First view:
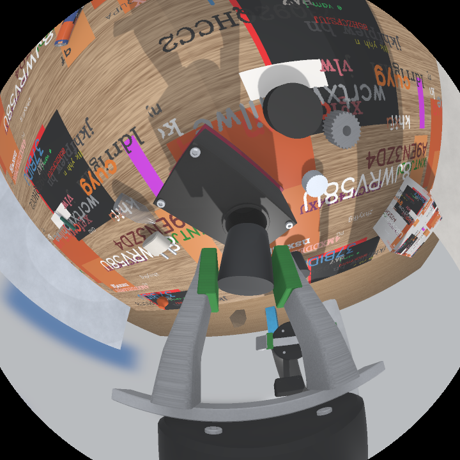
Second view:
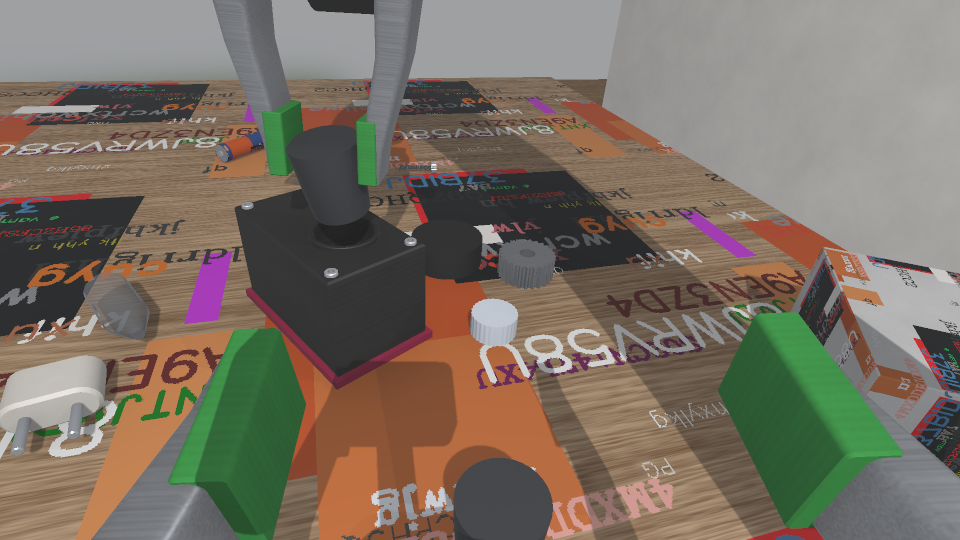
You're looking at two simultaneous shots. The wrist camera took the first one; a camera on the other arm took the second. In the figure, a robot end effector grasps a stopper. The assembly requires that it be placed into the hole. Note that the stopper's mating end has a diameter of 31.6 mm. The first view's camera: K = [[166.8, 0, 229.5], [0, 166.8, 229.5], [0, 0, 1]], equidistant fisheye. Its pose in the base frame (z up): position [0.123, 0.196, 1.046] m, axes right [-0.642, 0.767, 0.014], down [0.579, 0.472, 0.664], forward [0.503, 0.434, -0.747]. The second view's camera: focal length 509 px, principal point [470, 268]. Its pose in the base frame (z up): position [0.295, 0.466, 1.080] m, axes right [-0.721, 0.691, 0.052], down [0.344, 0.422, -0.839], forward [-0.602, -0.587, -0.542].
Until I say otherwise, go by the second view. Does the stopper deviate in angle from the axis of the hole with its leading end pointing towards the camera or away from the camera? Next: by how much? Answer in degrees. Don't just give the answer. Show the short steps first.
If it were straight, the stopper would be seen about 64° from end-on
It's seen about 58° from end-on
Its rear end leans 64 - 58 = 6° towards the camera, so its leading end points away from the camera
So: Away, 6 deg
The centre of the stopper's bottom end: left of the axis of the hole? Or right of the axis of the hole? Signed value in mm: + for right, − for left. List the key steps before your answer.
Leading end at [342, 208], hole at [344, 230]
Gap along the axis ≈ 12.5 mm
Pushed straight in, it lands at [344, 230]
Its miss has a component of 0.0 px left
Scale that way ≈ 1.98 px/mm
Offset = 0.0 / 1.98 = 0.0 mm
So: 0.0
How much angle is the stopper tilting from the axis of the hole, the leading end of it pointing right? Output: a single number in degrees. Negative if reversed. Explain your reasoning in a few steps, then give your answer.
Leading end at [342, 208]
30 mm back along its center line: [326, 155]
If it were straight, that would be at [337, 151]
The difference has a component of 10.6 px left
At about 2.19 px/mm, that's 10.6 / 2.19 = 4.8 mm
Its rear end leans asin(4.8 / 30) = 9° that way, so its leading end points right
So: 9
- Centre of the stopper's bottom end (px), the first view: [247, 236]
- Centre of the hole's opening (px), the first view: [246, 224]
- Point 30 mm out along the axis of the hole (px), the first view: [250, 255]
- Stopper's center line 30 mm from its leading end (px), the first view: [245, 276]
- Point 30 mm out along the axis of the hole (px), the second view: [339, 176]
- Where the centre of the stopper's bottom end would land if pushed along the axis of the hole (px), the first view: [246, 224]
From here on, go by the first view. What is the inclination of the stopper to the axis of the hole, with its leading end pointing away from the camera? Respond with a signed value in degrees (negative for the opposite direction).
-8
